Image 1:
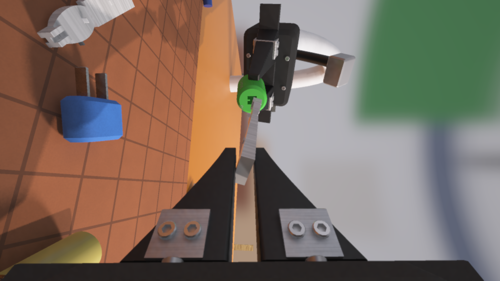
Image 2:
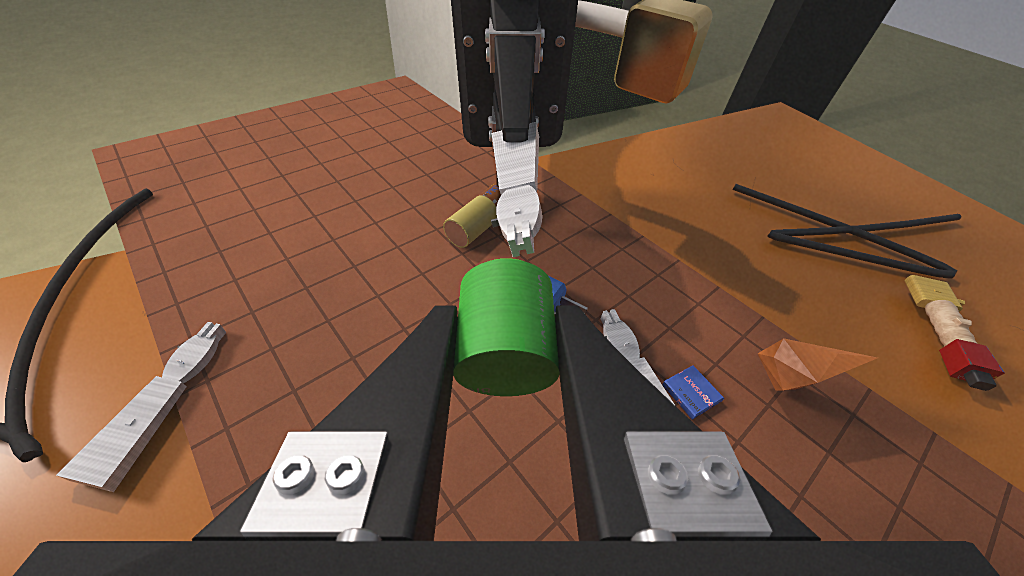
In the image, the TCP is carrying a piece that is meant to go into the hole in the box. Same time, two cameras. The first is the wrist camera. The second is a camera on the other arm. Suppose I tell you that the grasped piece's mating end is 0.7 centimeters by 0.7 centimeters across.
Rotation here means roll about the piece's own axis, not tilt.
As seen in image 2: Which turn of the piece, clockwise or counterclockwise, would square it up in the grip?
Clockwise
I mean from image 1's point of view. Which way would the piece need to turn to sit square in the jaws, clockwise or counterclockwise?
Counterclockwise
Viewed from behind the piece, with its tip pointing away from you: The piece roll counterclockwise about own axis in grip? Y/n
No
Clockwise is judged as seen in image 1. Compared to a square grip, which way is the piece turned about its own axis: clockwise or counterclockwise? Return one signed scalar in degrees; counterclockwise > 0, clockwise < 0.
-15
